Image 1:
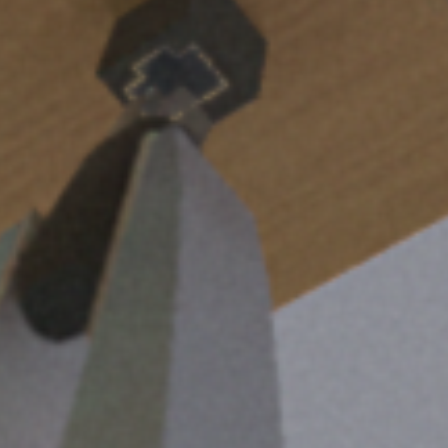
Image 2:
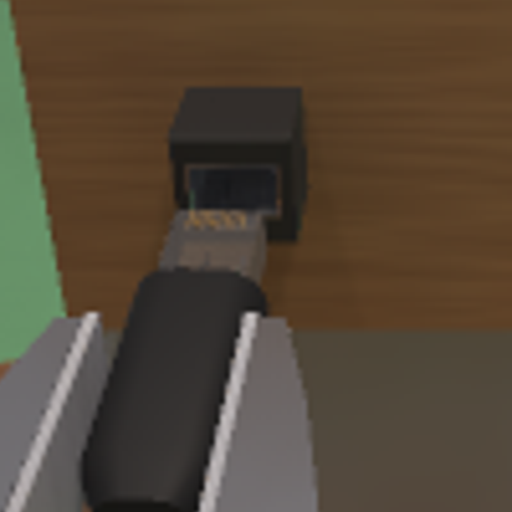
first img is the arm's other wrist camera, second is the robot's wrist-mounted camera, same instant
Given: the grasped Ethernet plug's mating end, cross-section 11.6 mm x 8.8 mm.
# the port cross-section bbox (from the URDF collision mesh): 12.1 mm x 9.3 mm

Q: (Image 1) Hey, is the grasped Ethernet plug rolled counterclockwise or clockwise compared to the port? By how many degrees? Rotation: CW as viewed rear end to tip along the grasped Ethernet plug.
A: 0°
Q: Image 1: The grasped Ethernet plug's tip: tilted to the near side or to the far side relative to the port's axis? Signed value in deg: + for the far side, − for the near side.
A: 8
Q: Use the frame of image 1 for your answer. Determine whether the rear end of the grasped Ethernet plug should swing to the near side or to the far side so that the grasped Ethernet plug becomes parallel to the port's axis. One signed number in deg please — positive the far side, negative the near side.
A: 8
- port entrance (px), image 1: [175, 87]
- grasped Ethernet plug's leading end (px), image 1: [165, 126]
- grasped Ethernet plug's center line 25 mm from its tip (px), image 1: [124, 199]
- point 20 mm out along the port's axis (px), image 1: [155, 160]
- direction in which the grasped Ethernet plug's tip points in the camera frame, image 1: [0.05, -0.43, 0.90]
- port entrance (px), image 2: [233, 192]
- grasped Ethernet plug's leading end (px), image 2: [222, 229]
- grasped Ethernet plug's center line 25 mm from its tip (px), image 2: [188, 353]
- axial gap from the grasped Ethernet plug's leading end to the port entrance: 11 mm
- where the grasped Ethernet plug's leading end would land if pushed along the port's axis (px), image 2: [233, 191]
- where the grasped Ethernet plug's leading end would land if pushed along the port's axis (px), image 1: [176, 87]
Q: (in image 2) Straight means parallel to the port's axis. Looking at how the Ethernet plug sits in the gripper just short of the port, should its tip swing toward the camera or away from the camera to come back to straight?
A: Its tip should swing 10° away from the camera.
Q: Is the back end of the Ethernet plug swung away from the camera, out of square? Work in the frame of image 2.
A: Yes
